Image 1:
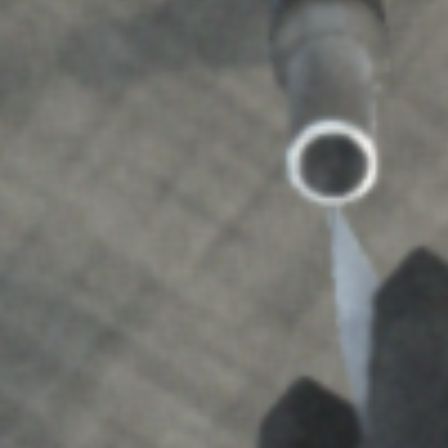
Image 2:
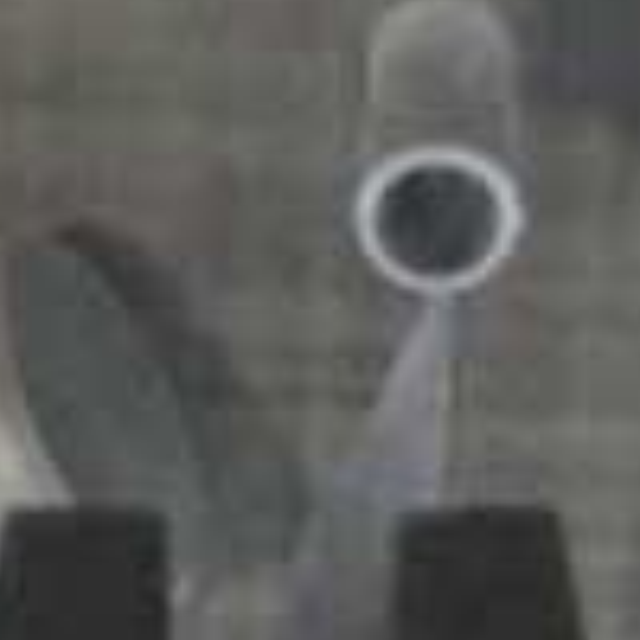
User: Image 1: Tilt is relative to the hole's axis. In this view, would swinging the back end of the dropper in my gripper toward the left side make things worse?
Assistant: No
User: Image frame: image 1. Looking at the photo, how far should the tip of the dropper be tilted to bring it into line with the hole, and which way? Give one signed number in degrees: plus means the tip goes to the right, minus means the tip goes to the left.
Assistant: 6°
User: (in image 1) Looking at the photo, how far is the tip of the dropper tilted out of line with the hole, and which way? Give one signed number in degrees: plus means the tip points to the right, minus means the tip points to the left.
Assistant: -6°
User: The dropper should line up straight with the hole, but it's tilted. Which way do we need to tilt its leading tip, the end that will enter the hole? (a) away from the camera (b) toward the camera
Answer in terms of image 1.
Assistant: b
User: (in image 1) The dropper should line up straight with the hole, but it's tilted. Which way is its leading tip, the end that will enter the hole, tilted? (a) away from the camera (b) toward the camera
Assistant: a
